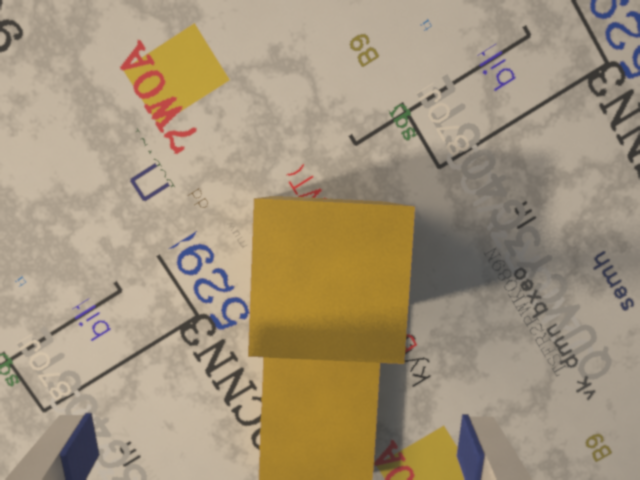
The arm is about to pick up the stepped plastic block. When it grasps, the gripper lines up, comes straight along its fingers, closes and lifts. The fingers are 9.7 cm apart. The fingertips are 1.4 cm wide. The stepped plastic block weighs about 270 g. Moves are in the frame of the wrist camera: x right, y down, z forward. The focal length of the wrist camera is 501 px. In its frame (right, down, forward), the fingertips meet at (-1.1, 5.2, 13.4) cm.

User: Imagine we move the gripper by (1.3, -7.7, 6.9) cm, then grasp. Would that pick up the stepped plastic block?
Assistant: Yes.

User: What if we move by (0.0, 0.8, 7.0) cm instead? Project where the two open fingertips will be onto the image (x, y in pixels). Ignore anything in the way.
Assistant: (173, 387) and (411, 388)

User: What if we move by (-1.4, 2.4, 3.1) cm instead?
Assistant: (97, 470) and (391, 471)
